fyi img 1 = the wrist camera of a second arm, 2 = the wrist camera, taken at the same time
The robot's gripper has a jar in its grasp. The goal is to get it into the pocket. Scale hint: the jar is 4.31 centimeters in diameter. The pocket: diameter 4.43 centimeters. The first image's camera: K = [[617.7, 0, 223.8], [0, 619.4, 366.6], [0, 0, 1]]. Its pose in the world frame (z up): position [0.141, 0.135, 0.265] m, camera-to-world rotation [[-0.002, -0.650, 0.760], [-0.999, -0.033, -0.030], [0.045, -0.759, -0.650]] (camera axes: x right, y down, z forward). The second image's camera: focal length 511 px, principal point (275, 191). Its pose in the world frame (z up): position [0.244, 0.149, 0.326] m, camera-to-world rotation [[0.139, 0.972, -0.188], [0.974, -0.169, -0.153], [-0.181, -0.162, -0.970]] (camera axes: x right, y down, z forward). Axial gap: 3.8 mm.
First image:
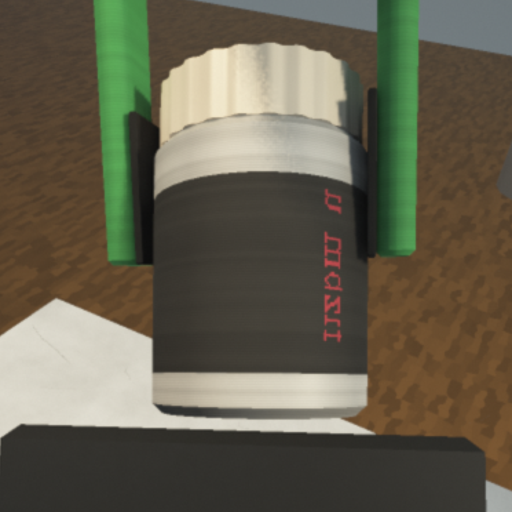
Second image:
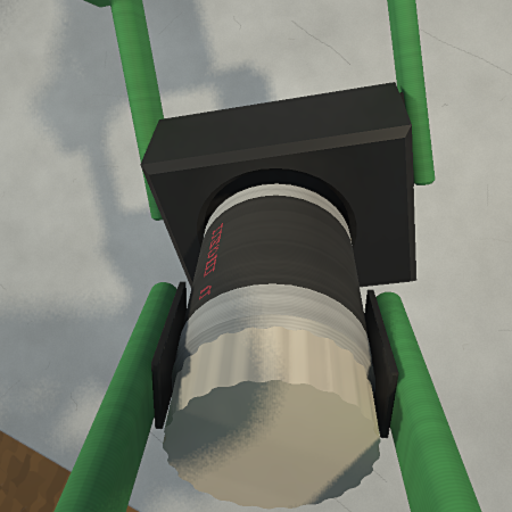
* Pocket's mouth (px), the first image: (259, 431)
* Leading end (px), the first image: (258, 413)
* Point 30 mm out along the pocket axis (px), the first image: (262, 286)
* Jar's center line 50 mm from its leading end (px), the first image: (260, 167)
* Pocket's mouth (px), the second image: (276, 234)
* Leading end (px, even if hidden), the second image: (277, 243)
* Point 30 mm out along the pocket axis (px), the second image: (274, 312)
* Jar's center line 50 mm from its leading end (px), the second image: (273, 385)
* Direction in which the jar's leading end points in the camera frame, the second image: [0.02, -0.52, 0.85]
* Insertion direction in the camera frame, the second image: [0.02, -0.60, 0.80]
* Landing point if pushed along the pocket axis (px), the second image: (277, 234)
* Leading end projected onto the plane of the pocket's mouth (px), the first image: (257, 431)
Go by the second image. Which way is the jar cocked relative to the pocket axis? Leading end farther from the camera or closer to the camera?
Farther
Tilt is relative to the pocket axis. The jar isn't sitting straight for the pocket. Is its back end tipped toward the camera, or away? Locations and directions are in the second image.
Toward
